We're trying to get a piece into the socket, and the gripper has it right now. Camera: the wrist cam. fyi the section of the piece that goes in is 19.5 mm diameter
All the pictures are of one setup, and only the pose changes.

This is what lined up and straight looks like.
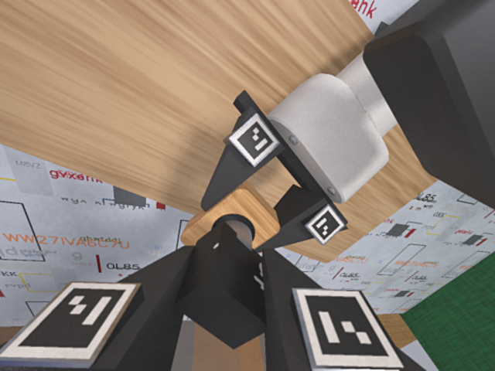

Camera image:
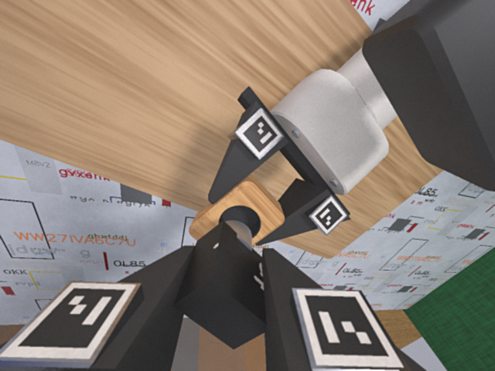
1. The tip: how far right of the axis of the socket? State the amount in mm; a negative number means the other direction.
-3
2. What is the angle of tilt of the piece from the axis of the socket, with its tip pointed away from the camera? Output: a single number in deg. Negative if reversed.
0
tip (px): x=232, y=235
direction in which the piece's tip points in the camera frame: [0.00, -0.37, 0.93]

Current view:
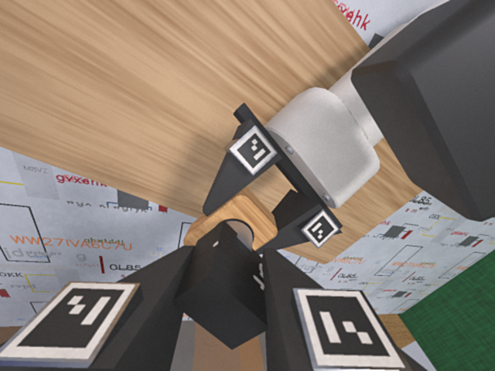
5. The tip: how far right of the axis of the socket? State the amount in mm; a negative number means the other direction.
0
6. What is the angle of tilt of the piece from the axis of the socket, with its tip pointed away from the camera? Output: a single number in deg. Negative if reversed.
2
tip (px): x=233, y=236
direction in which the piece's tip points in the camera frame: [0.02, -0.33, 0.94]
